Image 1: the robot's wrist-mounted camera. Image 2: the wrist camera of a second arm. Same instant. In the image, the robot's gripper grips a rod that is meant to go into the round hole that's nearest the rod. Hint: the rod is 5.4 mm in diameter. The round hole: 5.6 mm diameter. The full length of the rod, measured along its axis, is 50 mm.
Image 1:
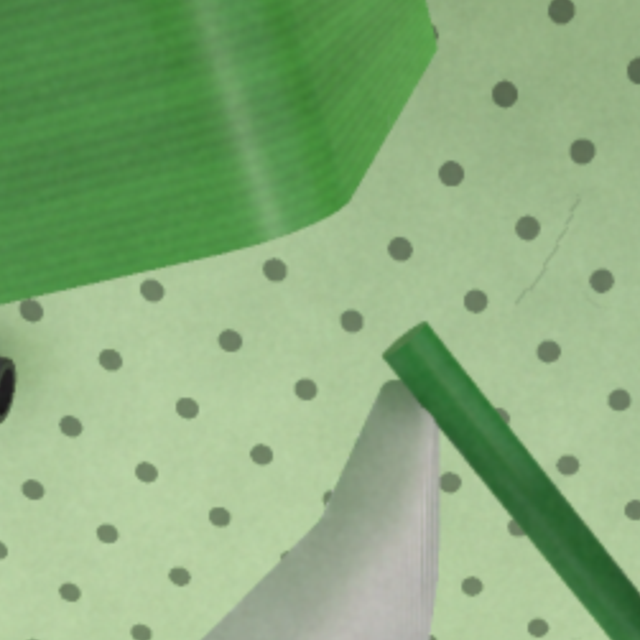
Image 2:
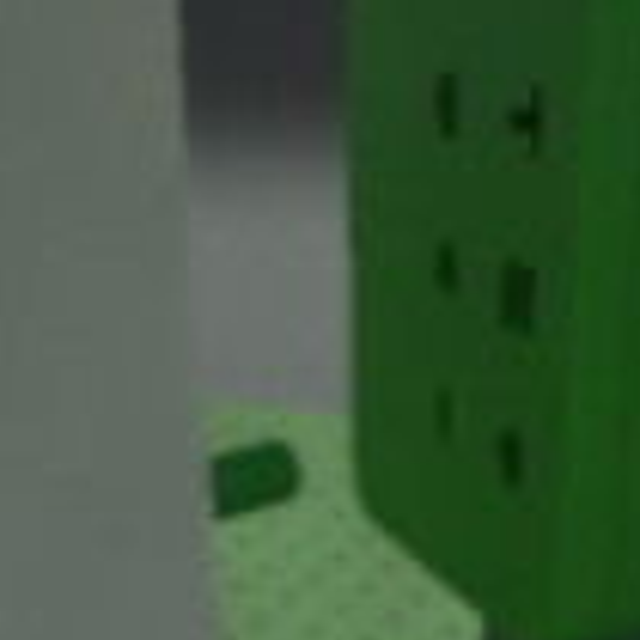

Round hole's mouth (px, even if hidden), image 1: (324, 91)
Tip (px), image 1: (404, 339)
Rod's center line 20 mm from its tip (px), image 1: (531, 498)
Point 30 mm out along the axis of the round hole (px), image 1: (412, 403)
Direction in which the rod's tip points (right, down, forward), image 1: [-0.60, -0.74, -0.32]
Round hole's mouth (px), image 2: (510, 459)
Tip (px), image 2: (279, 470)
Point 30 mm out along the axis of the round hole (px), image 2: (194, 504)
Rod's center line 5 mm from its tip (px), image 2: (235, 482)
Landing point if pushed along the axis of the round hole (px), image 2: (518, 437)
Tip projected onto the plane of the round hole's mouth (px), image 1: (335, 92)
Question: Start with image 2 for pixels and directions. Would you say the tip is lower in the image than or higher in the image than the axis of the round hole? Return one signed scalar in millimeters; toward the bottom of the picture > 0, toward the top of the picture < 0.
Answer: -1.8
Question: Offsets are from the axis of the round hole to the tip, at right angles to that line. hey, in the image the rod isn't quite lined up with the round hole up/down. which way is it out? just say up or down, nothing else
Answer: up
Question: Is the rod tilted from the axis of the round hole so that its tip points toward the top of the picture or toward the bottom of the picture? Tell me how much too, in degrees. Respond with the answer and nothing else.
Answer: 6° up
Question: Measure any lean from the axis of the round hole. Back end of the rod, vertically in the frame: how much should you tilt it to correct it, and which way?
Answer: 6°, up
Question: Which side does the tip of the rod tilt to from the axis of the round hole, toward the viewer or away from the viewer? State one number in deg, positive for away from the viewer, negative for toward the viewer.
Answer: 23
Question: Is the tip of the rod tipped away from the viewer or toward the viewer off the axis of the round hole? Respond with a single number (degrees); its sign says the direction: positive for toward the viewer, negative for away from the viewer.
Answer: -23
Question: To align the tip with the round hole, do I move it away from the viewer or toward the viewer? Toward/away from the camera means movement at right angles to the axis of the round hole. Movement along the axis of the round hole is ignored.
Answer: Away
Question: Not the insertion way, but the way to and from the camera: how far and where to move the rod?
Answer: 2.1 mm farther from the camera
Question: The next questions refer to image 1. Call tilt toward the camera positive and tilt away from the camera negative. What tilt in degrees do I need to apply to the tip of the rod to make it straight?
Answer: +7°
